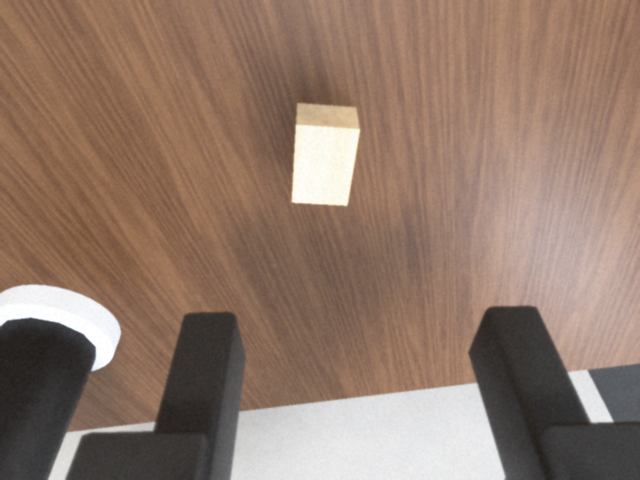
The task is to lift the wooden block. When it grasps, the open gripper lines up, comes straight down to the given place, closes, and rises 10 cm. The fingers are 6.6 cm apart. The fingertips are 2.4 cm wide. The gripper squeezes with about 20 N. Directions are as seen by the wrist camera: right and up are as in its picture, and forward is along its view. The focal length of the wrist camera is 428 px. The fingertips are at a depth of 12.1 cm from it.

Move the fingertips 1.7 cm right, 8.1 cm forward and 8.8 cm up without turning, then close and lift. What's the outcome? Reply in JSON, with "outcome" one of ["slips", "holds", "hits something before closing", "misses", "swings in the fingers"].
{"outcome": "hits something before closing"}
